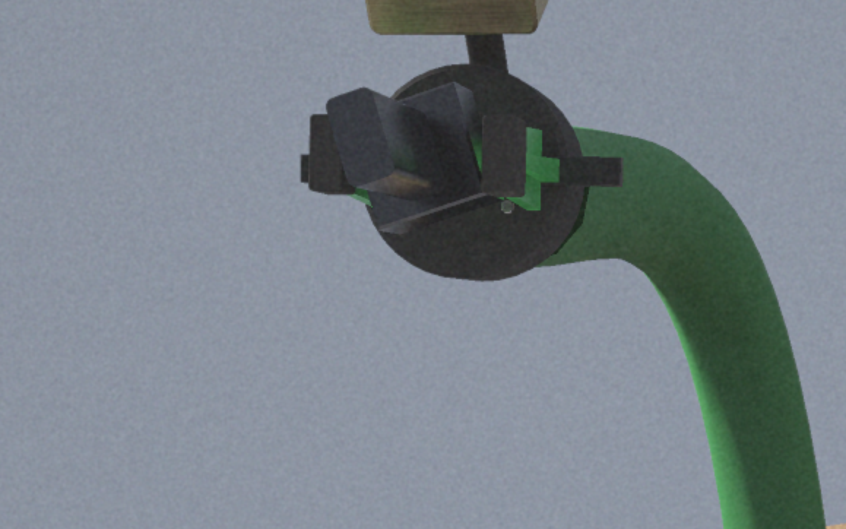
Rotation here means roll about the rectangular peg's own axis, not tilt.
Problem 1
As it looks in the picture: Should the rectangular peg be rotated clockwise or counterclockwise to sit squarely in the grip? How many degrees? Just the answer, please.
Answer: clockwise, 19°
